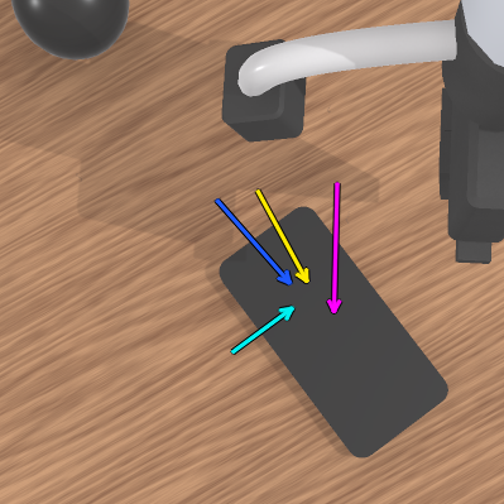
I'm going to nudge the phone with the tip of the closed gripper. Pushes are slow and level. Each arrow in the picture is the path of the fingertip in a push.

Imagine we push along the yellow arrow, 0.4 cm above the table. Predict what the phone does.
It slides along with almost no turn.
